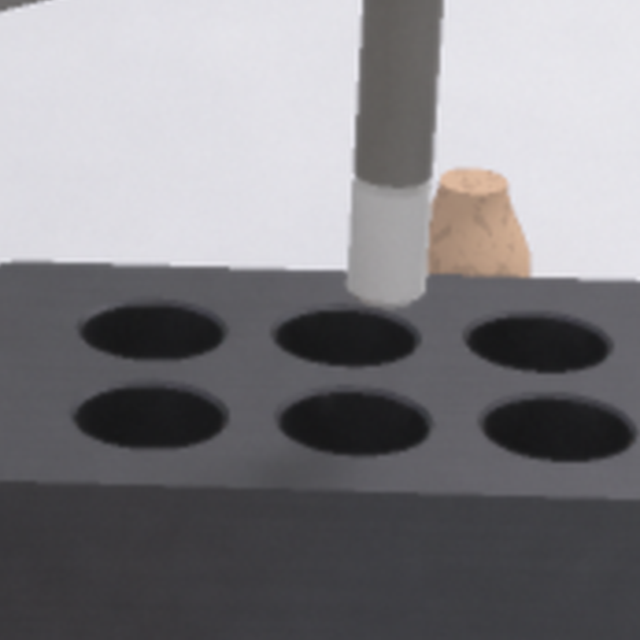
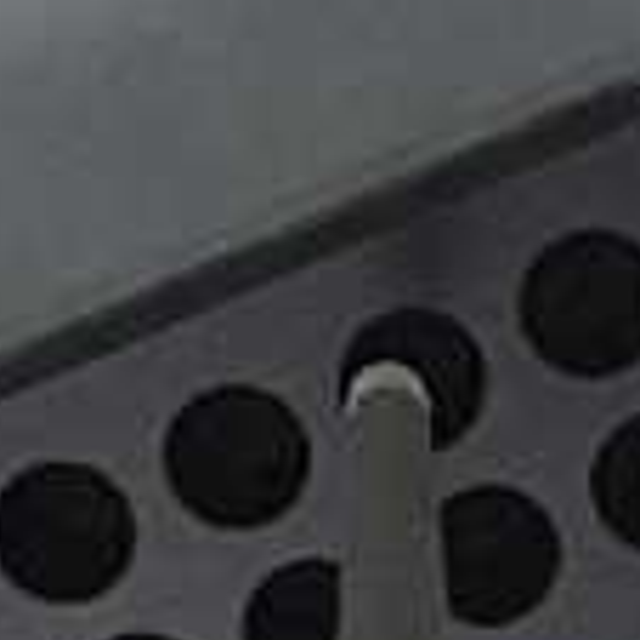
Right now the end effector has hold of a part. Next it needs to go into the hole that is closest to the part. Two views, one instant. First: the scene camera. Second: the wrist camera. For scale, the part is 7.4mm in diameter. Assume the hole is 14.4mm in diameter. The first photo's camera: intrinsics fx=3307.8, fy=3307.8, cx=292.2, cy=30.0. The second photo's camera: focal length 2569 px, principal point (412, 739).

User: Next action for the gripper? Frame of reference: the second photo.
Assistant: Shift the part 2.7 mm right. Then guide it straight in.
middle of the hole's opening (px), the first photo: (354, 420)
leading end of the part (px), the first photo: (385, 296)
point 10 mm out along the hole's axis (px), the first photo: (359, 324)
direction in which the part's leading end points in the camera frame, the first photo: [-0.05, 0.94, 0.33]
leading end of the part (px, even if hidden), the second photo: (387, 400)
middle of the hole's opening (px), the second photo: (413, 382)
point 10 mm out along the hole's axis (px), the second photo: (415, 401)
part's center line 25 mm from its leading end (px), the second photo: (389, 455)
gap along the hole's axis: 13.8 mm
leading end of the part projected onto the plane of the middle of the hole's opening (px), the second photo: (386, 374)
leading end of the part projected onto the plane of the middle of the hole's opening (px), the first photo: (377, 429)
